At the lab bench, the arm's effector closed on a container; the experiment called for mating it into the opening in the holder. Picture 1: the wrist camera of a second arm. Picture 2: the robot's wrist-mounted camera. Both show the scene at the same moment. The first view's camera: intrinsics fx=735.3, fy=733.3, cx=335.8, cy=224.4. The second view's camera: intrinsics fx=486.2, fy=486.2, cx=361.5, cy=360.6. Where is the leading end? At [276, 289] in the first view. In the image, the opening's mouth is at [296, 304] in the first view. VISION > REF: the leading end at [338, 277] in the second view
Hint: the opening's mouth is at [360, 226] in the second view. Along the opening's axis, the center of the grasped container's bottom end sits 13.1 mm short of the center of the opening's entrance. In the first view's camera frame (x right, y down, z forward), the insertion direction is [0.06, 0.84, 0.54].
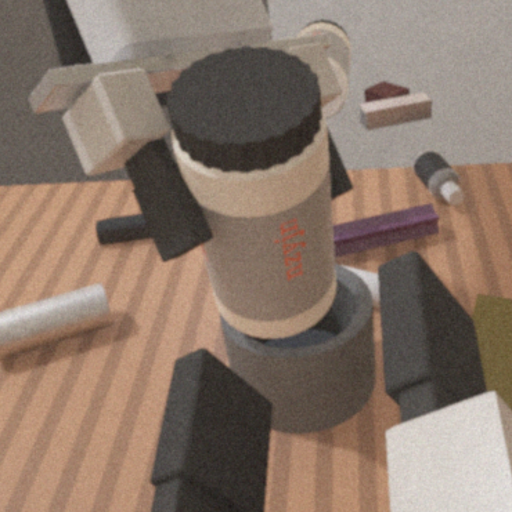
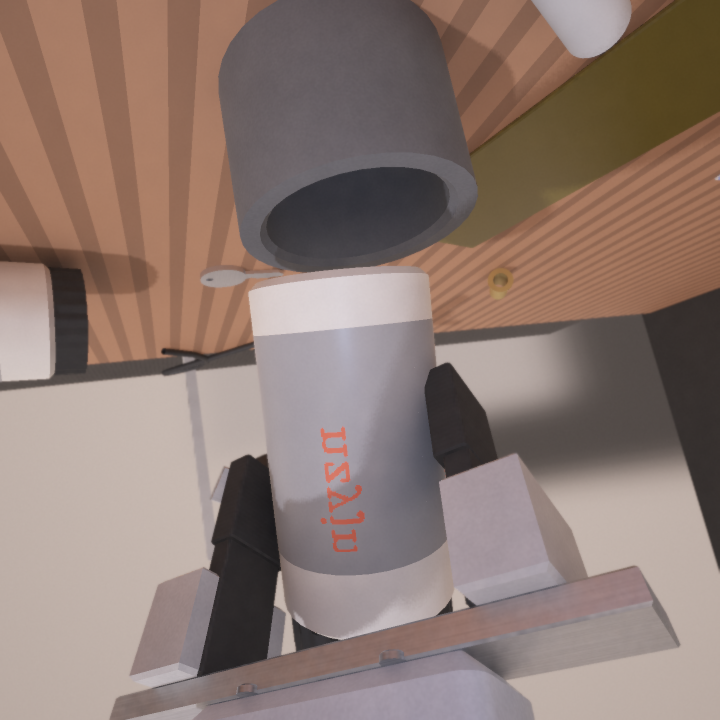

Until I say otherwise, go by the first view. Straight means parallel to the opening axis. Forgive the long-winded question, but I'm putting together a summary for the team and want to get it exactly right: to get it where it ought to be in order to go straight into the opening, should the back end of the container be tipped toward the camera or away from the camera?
Away

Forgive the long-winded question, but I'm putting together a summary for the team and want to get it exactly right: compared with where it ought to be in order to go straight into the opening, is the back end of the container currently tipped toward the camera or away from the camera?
Toward

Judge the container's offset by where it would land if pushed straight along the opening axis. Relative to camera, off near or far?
Near

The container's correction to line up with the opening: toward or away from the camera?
Away
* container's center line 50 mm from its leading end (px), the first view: [262, 209]
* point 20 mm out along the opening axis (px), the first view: [292, 267]
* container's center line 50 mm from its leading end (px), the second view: [355, 449]
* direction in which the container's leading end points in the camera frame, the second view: [-0.10, -0.99, -0.09]
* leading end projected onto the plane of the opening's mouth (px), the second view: [330, 235]
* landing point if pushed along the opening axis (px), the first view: [279, 313]

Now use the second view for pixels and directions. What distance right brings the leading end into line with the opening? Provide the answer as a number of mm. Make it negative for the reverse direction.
8.8

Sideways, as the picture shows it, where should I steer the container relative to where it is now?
Further right
